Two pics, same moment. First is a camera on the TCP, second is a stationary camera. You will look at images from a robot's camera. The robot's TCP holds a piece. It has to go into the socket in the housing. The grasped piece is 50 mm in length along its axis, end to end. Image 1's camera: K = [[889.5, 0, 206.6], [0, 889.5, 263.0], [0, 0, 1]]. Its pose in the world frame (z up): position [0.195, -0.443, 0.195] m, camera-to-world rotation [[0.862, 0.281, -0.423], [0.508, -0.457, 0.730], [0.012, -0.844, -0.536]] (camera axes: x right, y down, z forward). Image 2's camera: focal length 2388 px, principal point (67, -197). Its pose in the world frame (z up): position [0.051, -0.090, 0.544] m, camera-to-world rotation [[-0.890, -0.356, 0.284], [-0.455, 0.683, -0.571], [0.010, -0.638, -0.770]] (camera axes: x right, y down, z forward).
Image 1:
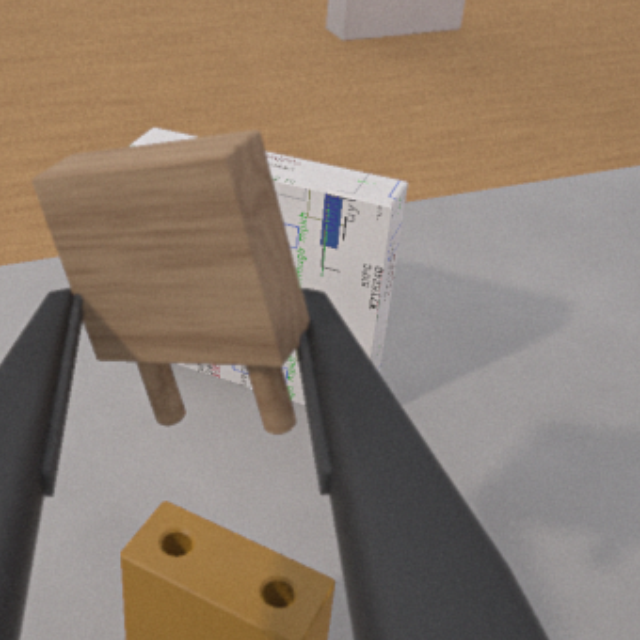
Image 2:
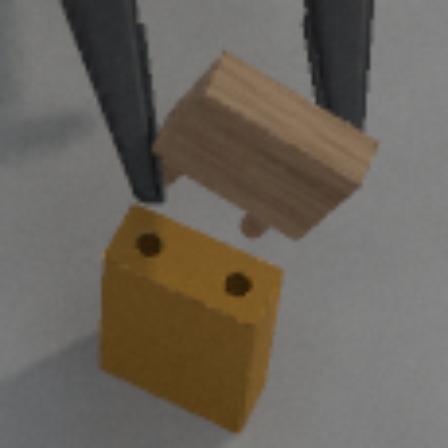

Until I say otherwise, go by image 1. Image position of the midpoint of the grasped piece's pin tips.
(224, 422)

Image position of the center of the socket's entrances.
(226, 566)

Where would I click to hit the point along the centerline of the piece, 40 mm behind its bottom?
(158, 211)

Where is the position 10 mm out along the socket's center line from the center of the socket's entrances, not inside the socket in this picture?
(227, 530)

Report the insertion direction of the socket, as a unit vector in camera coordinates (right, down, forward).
[-0.01, 0.84, 0.54]

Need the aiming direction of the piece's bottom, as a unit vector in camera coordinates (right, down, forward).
[0.27, 0.89, 0.36]

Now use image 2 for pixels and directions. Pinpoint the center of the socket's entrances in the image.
(193, 263)

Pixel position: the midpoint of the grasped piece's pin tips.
(207, 201)

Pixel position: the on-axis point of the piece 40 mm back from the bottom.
(275, 134)

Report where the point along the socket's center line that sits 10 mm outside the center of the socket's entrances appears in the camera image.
(195, 241)

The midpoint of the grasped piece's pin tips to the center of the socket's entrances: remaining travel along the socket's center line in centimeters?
3.35 cm

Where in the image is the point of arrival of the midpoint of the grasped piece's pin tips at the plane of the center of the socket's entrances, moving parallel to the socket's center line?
(199, 276)

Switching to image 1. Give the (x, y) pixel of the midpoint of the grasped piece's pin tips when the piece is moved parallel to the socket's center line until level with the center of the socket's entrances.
(220, 552)

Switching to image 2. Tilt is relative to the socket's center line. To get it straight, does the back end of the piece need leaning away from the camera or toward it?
Away from the camera

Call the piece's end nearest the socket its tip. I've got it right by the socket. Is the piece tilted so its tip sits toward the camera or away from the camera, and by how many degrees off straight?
Tip away from the camera, 7°

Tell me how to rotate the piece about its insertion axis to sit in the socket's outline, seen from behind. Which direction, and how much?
Clockwise, 3 degrees

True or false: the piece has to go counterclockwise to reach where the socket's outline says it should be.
False.

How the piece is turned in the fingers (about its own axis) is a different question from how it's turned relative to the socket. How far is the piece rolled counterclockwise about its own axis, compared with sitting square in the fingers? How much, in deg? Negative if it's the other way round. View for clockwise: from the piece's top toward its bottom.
-31

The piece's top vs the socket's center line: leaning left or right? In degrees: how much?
right, 18 deg

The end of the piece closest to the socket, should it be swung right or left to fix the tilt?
It should be swung right.

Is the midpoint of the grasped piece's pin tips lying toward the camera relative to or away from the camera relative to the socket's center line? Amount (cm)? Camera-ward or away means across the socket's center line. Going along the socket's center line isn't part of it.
toward, 0.31 cm

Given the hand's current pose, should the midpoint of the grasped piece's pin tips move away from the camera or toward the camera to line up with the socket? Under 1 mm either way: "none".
away
